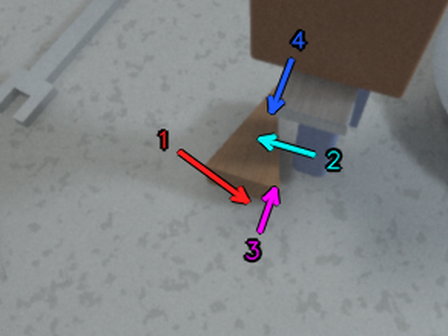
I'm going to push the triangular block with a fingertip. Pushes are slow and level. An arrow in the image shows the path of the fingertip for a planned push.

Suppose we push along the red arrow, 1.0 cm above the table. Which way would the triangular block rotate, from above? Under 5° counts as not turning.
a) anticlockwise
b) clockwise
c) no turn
a
